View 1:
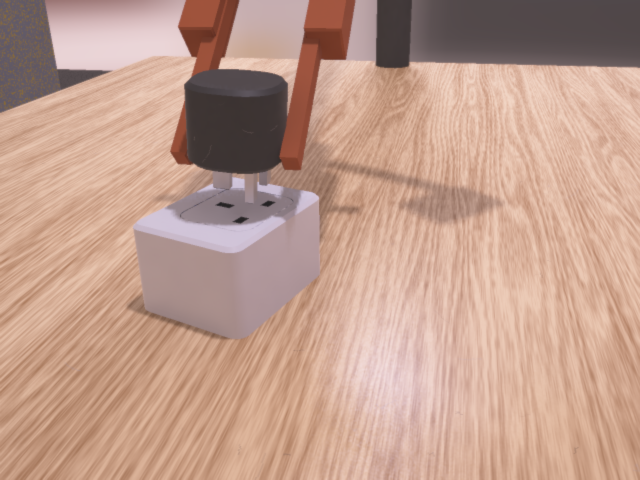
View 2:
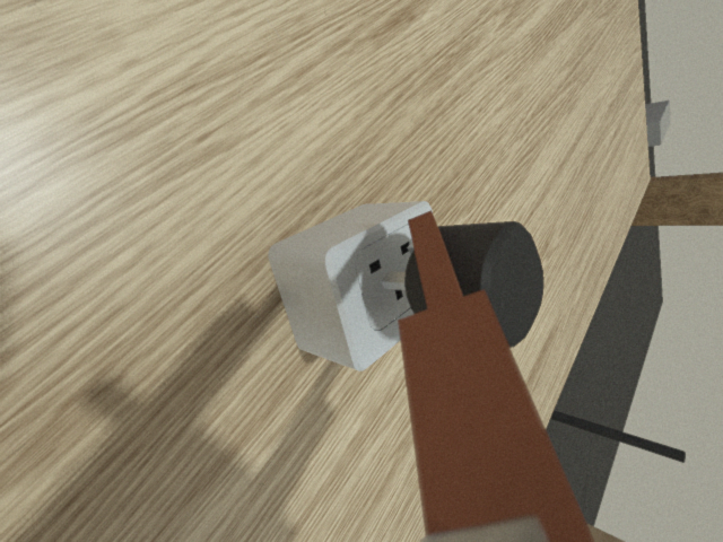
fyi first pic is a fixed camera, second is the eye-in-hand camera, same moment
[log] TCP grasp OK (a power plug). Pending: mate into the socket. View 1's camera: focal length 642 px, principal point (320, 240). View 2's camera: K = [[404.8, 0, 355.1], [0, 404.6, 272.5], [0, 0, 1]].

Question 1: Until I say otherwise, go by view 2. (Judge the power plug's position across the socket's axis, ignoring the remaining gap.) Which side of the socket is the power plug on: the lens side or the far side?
the lens side

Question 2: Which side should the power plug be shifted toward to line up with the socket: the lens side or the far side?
the far side

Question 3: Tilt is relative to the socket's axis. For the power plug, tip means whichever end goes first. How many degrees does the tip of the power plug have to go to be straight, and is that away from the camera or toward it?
2°, toward the camera

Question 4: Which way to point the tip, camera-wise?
Toward the camera.

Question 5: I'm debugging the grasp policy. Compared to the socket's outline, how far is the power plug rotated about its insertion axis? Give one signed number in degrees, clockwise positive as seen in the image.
-18°

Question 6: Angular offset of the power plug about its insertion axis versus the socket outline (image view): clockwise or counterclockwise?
counterclockwise

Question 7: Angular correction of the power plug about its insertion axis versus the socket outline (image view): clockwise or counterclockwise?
clockwise

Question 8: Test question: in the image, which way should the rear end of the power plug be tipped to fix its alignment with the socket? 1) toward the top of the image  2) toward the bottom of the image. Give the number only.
2

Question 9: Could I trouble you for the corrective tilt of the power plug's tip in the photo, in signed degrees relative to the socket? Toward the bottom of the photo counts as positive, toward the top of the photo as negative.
-3°

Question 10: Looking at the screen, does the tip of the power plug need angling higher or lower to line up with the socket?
Higher
